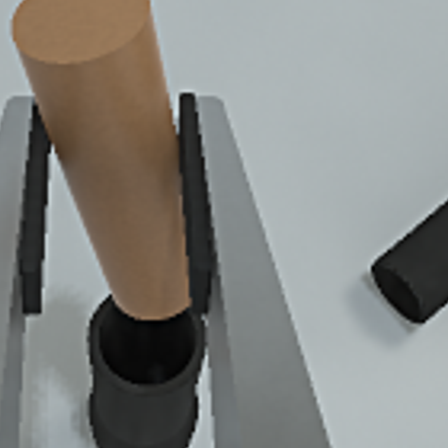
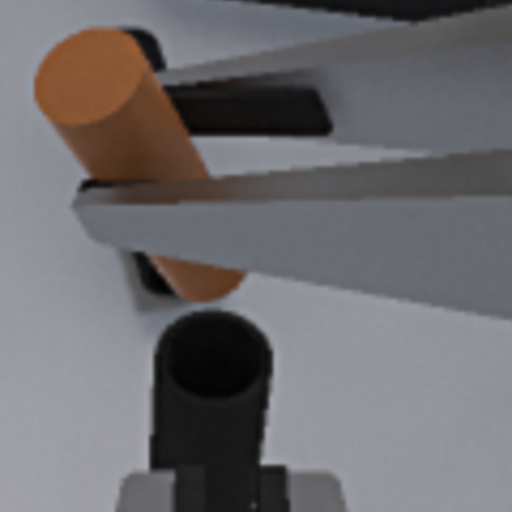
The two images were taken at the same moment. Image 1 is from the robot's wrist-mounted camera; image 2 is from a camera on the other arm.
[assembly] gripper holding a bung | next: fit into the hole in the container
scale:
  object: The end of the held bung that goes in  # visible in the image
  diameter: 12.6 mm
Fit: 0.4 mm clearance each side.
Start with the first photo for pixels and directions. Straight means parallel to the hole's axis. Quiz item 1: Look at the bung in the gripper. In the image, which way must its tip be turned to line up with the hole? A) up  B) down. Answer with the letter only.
A

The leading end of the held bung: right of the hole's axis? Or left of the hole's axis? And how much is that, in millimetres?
0.8 mm right

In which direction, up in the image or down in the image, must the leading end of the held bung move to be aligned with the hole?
down

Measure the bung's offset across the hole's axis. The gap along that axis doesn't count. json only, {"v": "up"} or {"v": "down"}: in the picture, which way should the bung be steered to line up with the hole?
{"v": "down"}

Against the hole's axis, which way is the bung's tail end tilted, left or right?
left

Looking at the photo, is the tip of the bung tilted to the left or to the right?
To the right.
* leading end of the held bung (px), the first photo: x=156, y=281
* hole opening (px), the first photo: x=147, y=338
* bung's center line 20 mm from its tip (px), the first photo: x=125, y=172
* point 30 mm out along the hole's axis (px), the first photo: x=151, y=271
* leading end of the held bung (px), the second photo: x=209, y=265
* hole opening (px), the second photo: x=214, y=358
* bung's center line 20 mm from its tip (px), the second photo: x=156, y=182
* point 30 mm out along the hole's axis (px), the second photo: x=225, y=228
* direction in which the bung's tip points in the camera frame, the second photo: [0.32, 0.44, 0.84]
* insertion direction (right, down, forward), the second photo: [-0.05, 0.51, 0.86]
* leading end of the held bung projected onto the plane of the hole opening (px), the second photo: x=203, y=348
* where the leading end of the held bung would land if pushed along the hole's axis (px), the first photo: x=153, y=324
